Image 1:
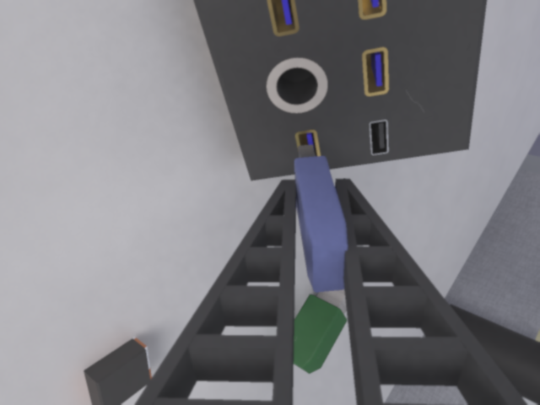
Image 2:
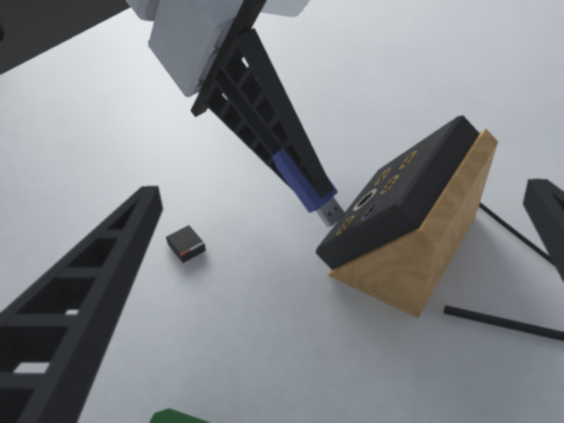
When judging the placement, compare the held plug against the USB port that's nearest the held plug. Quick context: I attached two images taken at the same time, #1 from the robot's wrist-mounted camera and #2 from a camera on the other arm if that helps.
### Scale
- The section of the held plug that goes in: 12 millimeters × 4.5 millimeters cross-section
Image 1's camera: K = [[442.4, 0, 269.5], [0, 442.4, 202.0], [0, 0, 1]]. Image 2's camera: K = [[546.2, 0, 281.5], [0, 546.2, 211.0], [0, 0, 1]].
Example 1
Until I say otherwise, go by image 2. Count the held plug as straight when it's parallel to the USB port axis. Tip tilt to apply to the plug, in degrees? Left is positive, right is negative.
-8.7°
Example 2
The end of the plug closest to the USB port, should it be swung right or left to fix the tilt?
It should be swung right.
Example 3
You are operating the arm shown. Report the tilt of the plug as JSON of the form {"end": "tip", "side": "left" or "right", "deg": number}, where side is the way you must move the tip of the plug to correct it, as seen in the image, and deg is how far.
{"end": "tip", "side": "right", "deg": 8.7}
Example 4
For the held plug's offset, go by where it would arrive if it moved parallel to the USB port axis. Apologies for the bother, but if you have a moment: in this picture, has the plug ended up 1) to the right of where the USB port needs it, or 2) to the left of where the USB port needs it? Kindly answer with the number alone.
2
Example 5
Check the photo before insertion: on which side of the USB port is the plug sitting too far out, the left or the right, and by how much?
The left, 1.6 mm
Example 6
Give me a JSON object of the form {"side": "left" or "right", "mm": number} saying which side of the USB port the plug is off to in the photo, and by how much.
{"side": "left", "mm": 1.6}
